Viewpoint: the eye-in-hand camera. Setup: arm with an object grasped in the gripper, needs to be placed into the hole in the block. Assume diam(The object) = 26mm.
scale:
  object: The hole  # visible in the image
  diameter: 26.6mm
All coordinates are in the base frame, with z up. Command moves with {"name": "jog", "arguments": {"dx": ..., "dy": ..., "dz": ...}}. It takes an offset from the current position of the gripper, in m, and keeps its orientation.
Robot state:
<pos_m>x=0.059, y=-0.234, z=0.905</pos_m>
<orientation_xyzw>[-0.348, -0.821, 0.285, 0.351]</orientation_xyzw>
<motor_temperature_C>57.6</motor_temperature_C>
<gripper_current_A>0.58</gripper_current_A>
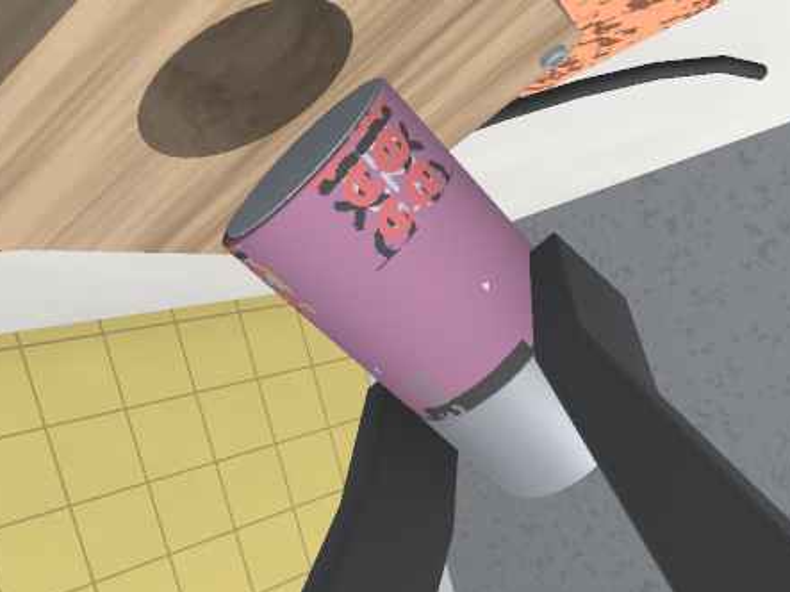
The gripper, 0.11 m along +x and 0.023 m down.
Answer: {"name": "jog", "arguments": {"dx": 0.110, "dy": 0.000, "dz": -0.023}}
